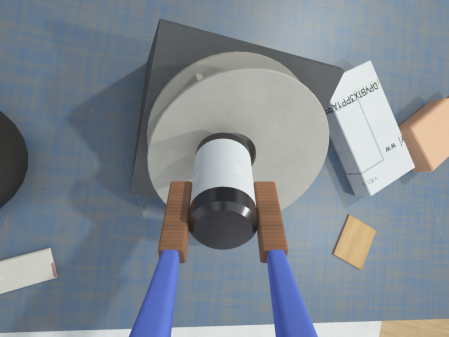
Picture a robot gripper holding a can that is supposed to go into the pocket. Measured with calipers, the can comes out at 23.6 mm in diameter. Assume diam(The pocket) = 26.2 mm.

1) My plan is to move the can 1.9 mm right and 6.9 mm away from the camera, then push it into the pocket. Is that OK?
Not yet. Swing the can's back end 10.8 degrees right, pivoting on its leading end. Then make that move, and push it straight in.
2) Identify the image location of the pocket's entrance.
[228, 157]
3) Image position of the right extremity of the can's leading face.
[244, 147]
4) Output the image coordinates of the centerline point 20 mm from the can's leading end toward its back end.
[222, 182]
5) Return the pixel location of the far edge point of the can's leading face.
[228, 169]
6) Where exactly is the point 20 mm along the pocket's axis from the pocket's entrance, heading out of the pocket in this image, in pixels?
[238, 183]
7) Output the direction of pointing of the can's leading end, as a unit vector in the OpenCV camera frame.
[-0.01, -0.61, 0.79]
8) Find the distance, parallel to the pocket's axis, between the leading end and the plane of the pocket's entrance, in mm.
4.9 mm
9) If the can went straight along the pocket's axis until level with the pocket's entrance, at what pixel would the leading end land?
[220, 147]
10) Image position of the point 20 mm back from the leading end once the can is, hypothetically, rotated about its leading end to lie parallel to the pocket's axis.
[232, 180]
